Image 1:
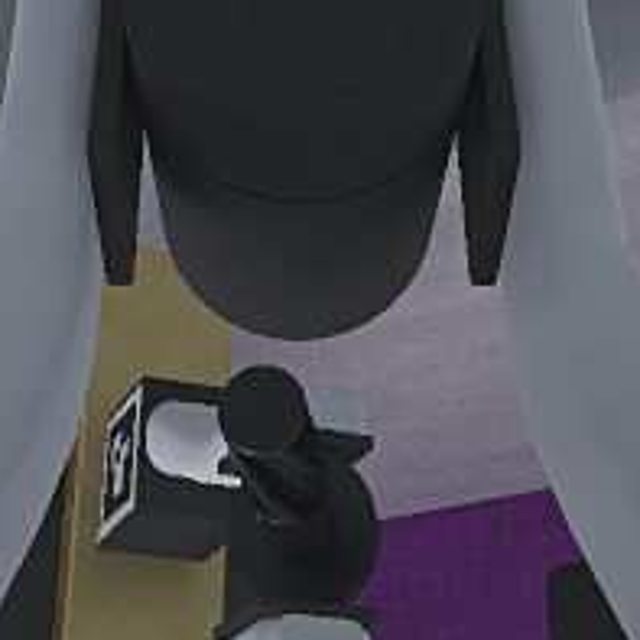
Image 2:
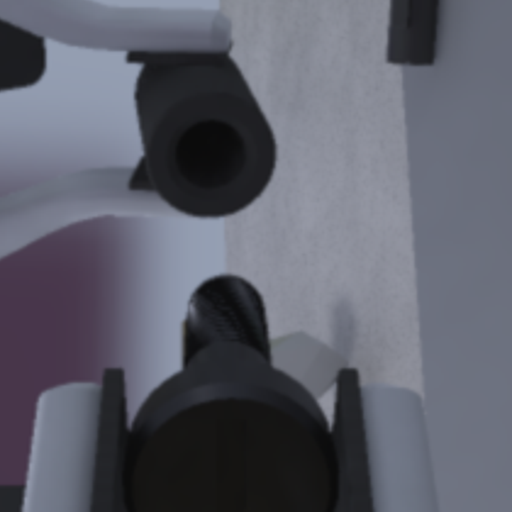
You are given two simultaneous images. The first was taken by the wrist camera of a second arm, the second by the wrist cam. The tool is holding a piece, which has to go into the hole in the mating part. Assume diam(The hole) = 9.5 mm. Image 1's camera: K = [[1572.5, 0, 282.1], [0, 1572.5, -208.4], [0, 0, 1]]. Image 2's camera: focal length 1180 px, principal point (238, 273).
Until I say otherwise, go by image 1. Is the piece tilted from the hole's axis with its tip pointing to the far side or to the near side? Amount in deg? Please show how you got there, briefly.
Tip at (261, 408)
30 mm back along its center line: (298, 514)
If it were straight, that would be at (264, 480)
The difference has a component of 34.7 px to the near side
At about 10.75 px/mm, that's 34.7 / 10.75 = 3.2 mm
Its rear end leans asin(3.2 / 30) = 6° that way, so its tip points to the far side
Final answer: far side, 6°
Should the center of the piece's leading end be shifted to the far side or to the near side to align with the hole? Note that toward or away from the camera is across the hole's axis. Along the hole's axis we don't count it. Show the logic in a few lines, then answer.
Image 1: tip at (261, 408), hole at (297, 204)
Image 2: tip at (225, 310), hole at (211, 157)
Let g be the gap along the axis, d the offset away from image 1's camera, and s the offset to the right in image 1
s ≈ -2.8 mm
In image 1 it looks 16.9 mm out along the axis: 0.34 g - 0.94 d - 0.04 s = 16.9
In image 2 it looks 14.9 mm out along the axis: 0.32 g + 0.31 d - 0.9 s = 14.9
Solving: g = 41.5 mm, d = -2.9 mm
Final answer: far side
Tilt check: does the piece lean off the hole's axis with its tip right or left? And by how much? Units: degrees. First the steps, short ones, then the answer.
Tip at (261, 408)
30 mm back along its center line: (298, 514)
If it were straight, that would be at (264, 480)
The difference has a component of 33.5 px right
At about 9.97 px/mm, that's 33.5 / 9.97 = 3.4 mm
Its rear end leans asin(3.4 / 30) = 7° that way, so its tip points left
Final answer: left, 7°
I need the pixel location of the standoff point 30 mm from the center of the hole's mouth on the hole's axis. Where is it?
(294, 335)
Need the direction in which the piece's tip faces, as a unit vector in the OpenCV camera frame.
[-0.11, -0.65, -0.75]
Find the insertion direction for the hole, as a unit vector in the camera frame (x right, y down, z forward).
[0.00, -0.57, -0.82]
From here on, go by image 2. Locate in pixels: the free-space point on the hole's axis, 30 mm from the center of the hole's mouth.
(240, 240)
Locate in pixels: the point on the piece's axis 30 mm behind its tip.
(229, 435)
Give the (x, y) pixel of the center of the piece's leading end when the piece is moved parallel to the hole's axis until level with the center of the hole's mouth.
(189, 177)
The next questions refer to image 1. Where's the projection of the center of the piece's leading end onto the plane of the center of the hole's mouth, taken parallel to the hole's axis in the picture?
(254, 249)
